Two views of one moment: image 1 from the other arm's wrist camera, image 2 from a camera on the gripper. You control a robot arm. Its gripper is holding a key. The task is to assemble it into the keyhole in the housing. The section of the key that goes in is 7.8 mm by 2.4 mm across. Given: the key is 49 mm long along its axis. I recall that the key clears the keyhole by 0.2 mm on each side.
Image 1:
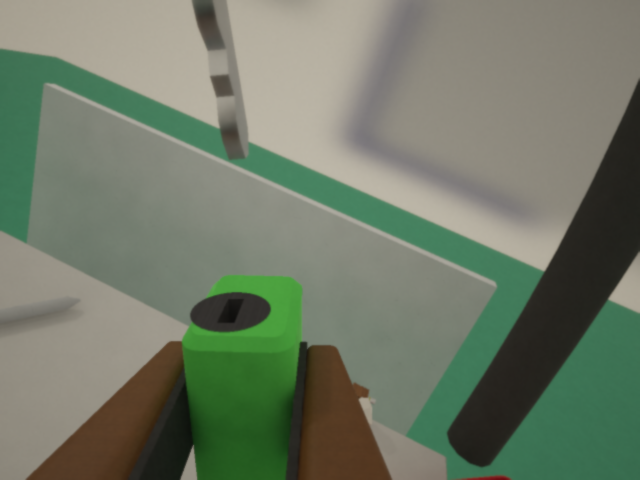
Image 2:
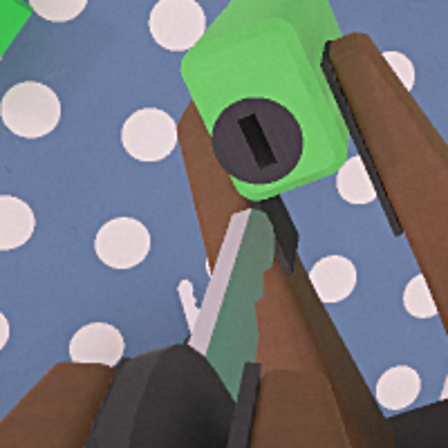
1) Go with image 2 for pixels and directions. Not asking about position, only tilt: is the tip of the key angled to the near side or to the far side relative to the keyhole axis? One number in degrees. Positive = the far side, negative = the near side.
-10
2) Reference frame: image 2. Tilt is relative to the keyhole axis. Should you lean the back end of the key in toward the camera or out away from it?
toward
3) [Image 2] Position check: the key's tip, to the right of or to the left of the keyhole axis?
Right
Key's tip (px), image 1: (238, 156)
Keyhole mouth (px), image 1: (231, 310)
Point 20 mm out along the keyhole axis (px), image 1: (224, 199)
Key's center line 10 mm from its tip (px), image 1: (225, 84)
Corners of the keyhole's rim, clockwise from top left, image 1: (228, 298), (244, 299), (234, 323), (216, 322)
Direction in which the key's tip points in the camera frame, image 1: [0.09, 0.88, 0.47]
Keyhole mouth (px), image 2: (257, 141)
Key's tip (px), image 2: (260, 223)
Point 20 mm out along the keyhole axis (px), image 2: (237, 192)
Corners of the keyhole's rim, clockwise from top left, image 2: (236, 120), (254, 113), (277, 162), (259, 169)
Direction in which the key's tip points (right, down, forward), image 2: [0.09, -0.47, 0.88]
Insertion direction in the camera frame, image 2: [0.05, -0.32, 0.95]
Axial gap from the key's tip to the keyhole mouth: 27 mm
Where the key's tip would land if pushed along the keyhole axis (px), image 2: (283, 148)
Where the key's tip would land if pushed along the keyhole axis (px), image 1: (246, 318)
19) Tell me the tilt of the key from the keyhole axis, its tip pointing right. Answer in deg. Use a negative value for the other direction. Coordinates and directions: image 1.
+8
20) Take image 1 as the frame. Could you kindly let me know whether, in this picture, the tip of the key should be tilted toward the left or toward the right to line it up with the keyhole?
The tip should be tilted toward the left.
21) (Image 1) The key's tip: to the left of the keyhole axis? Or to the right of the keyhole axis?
Right
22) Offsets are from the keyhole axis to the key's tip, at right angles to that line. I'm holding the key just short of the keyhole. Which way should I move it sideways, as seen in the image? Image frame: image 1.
Left.
